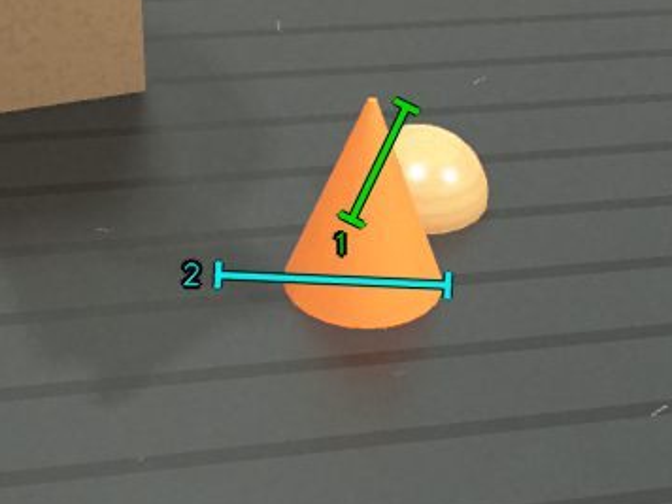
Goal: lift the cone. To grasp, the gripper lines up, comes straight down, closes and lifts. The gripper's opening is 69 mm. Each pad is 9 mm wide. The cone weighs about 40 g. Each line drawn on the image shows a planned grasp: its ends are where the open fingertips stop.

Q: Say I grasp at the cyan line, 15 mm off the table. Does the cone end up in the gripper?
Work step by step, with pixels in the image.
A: Open fingertips: (218, 275) and (447, 285)
Way in: clear.
The fingers overlap it by 8 mm from their tips.
They only catch its edge, so the first finger pushes it aside.
Answer: No
